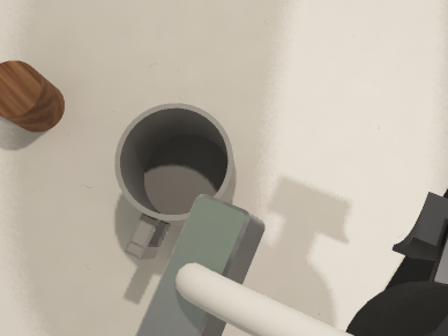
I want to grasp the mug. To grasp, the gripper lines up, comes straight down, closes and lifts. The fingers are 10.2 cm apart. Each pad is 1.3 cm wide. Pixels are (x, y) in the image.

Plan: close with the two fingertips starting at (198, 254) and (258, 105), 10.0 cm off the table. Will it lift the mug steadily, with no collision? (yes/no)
no
